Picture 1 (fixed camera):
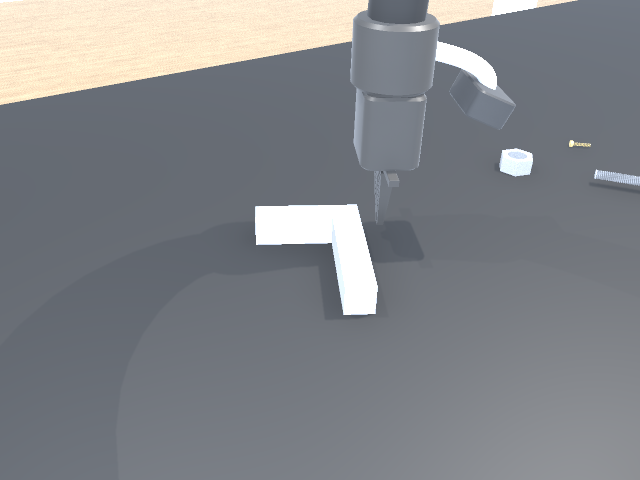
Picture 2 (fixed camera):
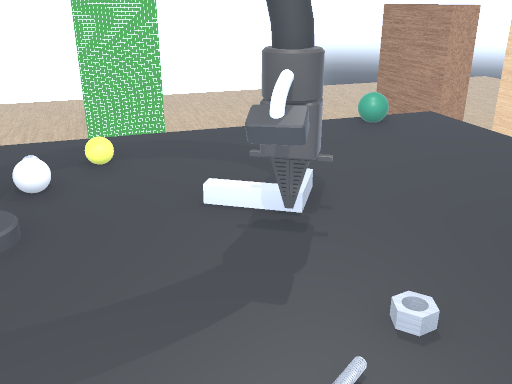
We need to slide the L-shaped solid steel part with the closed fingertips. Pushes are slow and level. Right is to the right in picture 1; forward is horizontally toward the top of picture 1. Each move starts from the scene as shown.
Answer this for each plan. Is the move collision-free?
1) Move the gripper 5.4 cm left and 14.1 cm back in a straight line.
No
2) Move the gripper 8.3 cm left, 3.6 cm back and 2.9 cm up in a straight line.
No
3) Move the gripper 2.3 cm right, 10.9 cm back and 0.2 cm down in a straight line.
Yes
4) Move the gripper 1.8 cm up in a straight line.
Yes
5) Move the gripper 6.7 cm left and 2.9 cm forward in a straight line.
No
